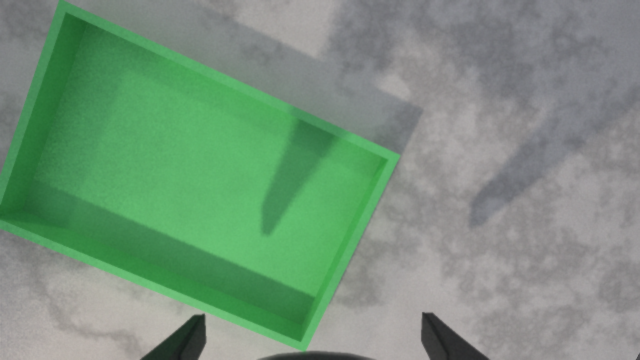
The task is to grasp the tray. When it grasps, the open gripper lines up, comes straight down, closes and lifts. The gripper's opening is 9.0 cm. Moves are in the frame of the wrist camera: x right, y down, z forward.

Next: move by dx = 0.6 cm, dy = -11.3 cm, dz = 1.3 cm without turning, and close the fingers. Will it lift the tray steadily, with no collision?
No

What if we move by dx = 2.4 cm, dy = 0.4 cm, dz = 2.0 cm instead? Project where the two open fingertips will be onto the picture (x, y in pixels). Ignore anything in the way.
(270, 319) and (460, 317)
